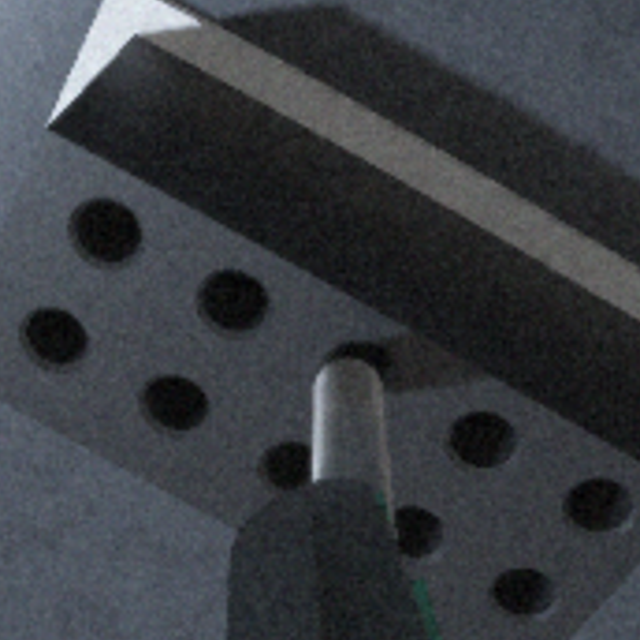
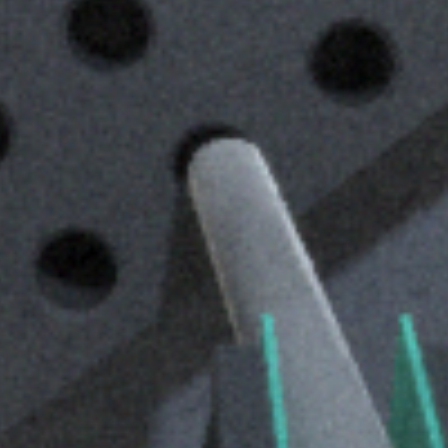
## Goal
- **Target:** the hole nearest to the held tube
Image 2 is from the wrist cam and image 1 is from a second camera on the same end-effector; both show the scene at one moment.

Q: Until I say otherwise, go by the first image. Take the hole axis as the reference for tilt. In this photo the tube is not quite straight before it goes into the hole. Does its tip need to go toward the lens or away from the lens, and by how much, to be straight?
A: Toward the lens, 13°

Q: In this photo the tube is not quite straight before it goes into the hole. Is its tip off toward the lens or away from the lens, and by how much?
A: Away from the lens, 13°

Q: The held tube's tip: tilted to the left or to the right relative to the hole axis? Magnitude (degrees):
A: Left, 7 deg

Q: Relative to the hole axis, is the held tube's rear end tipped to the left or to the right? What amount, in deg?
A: Right, 7 deg

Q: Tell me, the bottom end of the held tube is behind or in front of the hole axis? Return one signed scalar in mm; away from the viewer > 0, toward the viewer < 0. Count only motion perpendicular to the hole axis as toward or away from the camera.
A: -0.8

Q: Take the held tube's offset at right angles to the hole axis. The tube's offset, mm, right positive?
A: -1.5 mm

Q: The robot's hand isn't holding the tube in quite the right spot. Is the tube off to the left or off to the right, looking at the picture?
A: It's off to the left.
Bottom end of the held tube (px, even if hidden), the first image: [348, 387]
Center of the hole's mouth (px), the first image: [360, 375]
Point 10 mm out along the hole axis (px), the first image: [351, 407]
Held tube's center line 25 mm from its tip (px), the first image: [350, 450]
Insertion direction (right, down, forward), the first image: [0.24, -0.50, 0.83]
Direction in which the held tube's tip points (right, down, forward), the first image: [0.08, -0.34, 0.94]
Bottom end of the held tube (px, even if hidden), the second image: [226, 173]
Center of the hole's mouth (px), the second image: [213, 171]
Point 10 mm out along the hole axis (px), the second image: [216, 184]
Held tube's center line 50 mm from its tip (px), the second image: [294, 352]
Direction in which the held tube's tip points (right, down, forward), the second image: [-0.12, -0.36, 0.92]
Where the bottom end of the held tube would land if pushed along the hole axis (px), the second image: [224, 166]
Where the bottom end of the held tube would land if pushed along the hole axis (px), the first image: [353, 369]
